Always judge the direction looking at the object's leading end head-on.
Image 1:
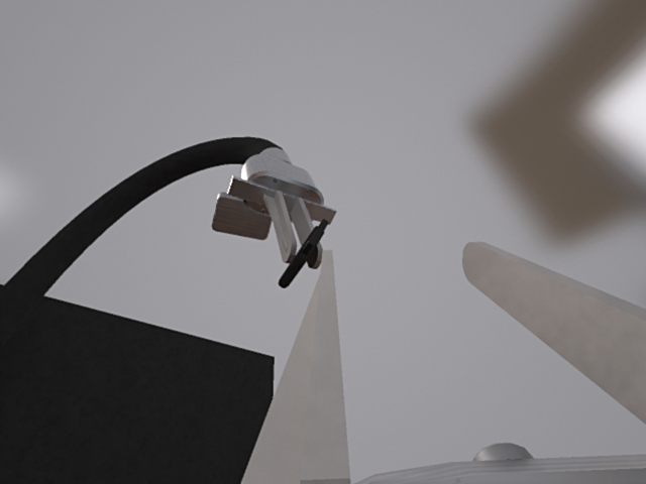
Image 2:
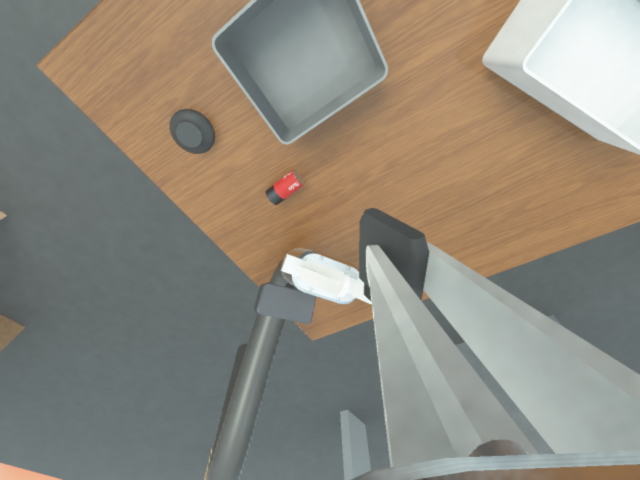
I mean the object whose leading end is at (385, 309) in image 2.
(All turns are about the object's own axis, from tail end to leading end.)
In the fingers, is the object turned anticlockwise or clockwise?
Clockwise

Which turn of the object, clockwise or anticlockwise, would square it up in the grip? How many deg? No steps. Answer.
Anticlockwise, 28 degrees
